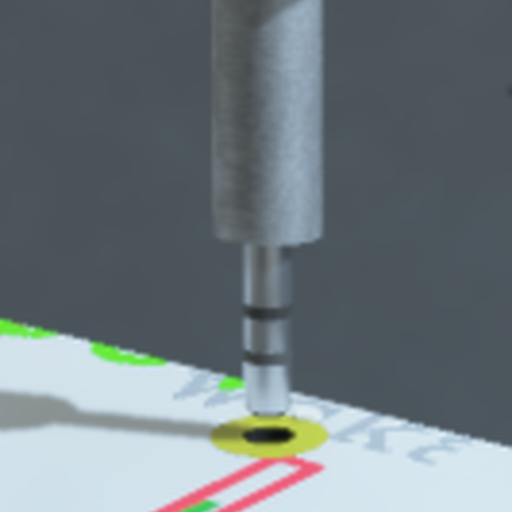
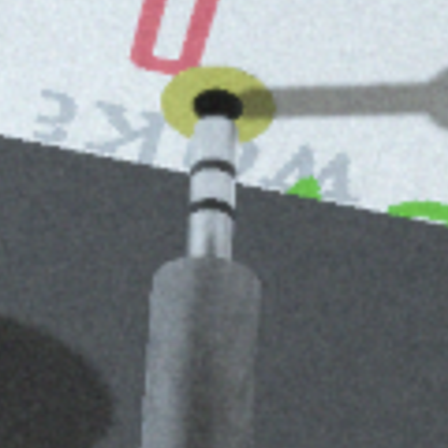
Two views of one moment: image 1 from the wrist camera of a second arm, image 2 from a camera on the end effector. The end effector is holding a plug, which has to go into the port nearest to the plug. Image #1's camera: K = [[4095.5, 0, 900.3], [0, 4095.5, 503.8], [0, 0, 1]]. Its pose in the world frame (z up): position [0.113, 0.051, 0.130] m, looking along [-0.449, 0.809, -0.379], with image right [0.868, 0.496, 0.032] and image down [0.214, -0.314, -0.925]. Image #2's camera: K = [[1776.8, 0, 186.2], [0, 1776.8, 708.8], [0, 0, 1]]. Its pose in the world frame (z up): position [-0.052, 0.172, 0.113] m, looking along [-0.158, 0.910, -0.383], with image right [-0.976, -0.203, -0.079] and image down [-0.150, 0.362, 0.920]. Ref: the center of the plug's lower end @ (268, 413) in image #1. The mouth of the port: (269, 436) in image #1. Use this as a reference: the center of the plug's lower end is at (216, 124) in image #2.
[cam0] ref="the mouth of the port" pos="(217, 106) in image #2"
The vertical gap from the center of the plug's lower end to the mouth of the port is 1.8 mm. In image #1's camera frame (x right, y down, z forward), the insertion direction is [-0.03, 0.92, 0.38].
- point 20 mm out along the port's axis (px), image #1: (262, 184)
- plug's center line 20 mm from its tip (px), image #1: (267, 154)
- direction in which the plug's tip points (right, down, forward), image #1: [-0.04, 0.96, 0.29]
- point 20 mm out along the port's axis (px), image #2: (198, 321)
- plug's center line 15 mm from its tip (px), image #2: (205, 296)
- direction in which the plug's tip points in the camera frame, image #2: [0.06, -0.95, 0.30]
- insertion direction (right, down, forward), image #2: [0.08, -0.92, 0.38]
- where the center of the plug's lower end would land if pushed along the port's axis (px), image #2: (218, 106)
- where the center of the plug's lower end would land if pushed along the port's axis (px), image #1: (268, 436)
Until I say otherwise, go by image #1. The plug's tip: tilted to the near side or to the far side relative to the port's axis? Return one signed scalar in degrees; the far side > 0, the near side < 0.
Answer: -5
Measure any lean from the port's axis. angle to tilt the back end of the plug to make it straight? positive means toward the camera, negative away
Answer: +5°
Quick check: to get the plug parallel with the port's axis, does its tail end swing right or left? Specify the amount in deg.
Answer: 1° left
